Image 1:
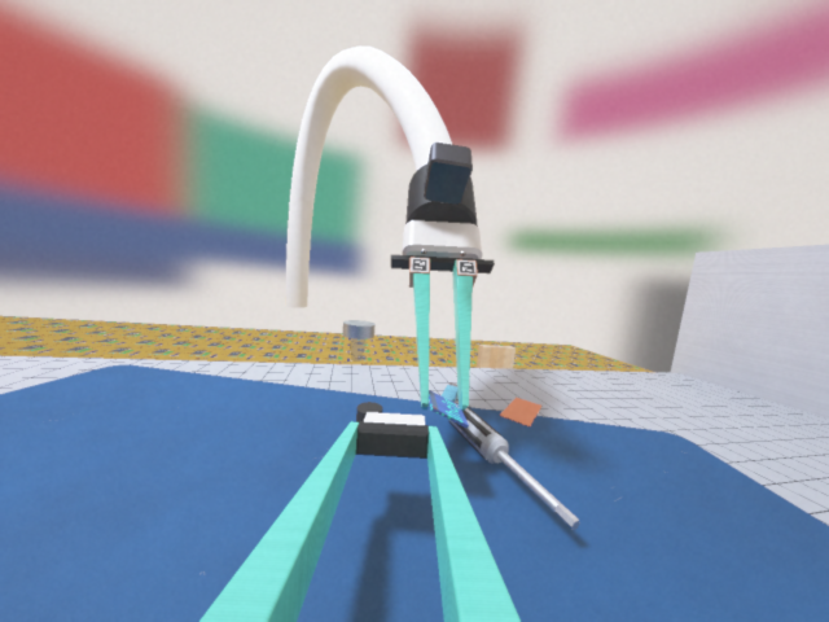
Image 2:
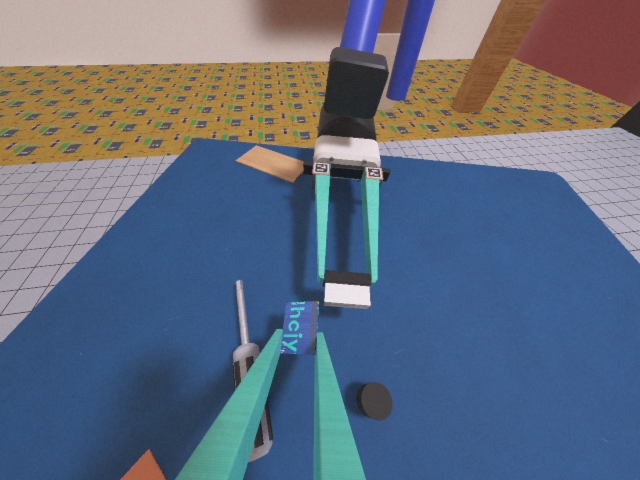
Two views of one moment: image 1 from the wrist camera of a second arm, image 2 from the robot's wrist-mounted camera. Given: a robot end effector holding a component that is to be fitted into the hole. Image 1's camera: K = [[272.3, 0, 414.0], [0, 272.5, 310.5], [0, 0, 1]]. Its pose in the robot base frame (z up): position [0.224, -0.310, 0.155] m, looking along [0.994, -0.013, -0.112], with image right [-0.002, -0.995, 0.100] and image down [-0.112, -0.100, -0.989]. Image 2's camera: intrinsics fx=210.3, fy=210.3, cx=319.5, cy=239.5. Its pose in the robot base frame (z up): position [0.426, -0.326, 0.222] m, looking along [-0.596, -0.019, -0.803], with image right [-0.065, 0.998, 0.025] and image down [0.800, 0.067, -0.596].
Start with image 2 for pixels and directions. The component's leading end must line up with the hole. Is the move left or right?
right
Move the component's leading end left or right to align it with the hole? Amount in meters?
right, 0.0313 m
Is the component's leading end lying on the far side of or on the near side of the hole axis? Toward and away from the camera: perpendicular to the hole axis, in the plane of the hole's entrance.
near side
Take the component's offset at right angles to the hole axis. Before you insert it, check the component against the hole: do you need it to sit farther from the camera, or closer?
Farther
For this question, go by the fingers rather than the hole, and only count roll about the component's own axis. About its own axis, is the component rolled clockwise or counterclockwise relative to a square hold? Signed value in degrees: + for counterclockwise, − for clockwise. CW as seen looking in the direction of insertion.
24
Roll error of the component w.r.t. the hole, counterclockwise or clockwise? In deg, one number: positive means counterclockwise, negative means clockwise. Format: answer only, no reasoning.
24
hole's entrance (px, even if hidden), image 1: (395, 423)
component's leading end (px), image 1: (450, 418)
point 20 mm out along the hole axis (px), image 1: (397, 409)
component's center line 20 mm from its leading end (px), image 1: (445, 405)
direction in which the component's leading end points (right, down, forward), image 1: [0.03, 0.03, -1.00]
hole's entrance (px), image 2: (346, 305)
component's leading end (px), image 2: (302, 302)
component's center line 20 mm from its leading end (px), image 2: (299, 333)
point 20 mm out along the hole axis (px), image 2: (346, 335)
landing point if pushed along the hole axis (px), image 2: (302, 300)
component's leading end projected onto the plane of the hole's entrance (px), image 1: (450, 419)
